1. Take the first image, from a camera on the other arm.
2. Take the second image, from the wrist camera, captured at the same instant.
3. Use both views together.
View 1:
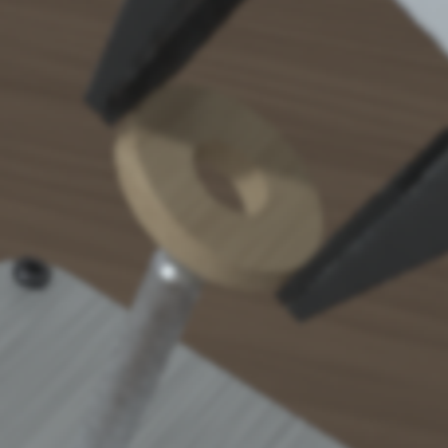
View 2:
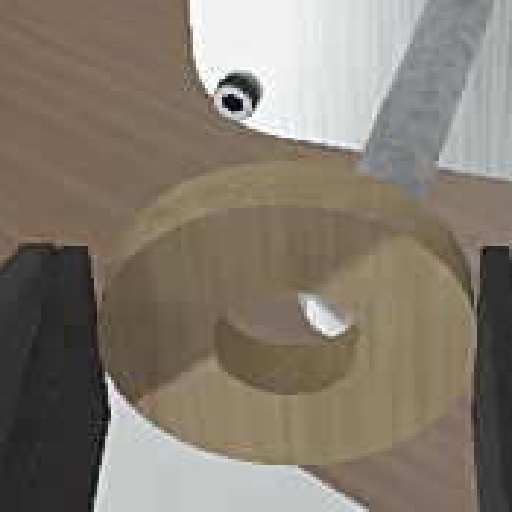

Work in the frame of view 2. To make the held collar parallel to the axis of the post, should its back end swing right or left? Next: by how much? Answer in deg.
left, 16°
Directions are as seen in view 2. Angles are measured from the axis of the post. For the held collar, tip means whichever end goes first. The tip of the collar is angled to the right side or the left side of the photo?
It is angled to the left side.
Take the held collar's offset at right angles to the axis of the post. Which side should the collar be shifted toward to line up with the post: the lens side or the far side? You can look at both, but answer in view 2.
the far side
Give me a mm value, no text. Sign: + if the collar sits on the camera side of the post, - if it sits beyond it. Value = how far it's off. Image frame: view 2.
6
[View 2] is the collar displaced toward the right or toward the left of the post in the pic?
toward the left
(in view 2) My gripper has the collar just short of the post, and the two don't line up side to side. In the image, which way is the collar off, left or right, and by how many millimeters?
Left, 4 mm
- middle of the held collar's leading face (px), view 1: (210, 197)
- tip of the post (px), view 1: (183, 260)
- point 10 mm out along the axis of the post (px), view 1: (212, 195)
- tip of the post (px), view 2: (336, 316)
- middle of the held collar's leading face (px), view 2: (290, 295)
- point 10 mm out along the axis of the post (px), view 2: (292, 425)
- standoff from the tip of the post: 5 mm
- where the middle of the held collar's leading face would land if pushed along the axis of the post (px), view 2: (312, 247)
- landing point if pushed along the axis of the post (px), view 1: (196, 227)
